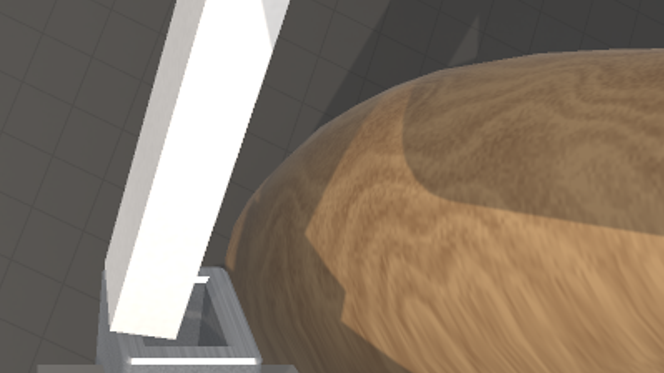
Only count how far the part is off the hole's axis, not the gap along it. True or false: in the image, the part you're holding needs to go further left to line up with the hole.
False

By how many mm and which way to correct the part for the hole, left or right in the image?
3.9 mm right

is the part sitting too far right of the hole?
no

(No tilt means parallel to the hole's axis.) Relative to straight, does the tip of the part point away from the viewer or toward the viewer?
away

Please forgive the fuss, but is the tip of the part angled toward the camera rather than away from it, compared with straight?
No

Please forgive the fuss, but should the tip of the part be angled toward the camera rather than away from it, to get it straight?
Yes

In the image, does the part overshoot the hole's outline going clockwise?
Yes.

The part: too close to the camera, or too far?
Too close

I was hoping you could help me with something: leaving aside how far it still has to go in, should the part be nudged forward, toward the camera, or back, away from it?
back

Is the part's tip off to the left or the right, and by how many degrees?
The left, 9°

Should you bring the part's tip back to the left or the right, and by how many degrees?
The right, 9°

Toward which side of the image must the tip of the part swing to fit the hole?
Right
